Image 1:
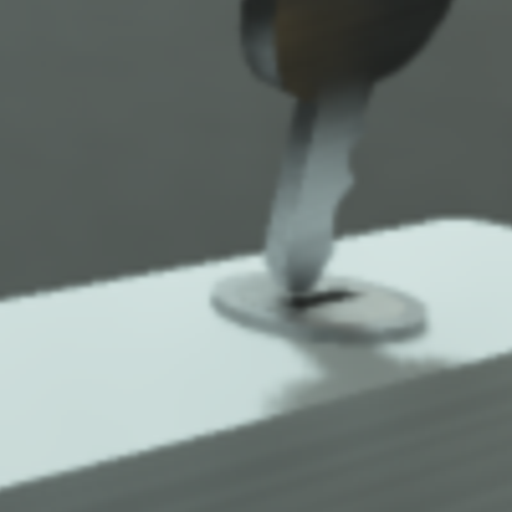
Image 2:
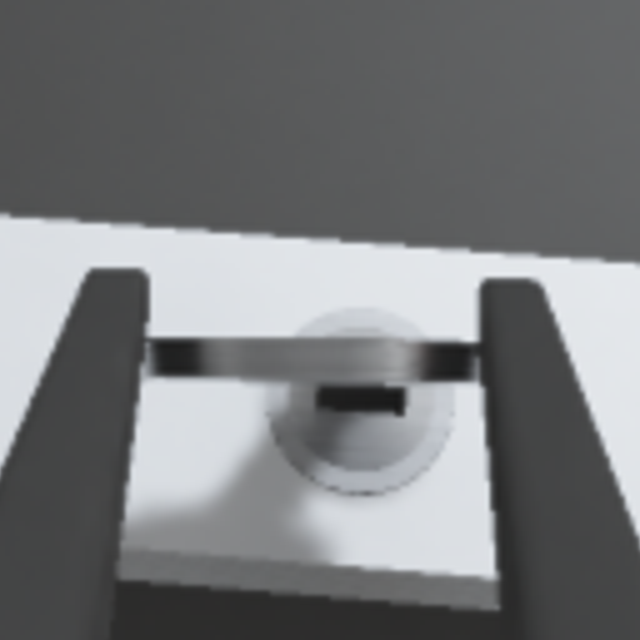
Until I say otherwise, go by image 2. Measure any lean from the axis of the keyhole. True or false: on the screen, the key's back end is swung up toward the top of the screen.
False
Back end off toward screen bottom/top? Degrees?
Toward screen bottom, 11°
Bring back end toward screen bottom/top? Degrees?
Toward screen top, 11°
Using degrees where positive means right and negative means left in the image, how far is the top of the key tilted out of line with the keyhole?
-8°
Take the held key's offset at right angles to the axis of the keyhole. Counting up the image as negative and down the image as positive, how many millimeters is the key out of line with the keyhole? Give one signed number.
-2.5 mm
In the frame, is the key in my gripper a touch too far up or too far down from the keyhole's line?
up
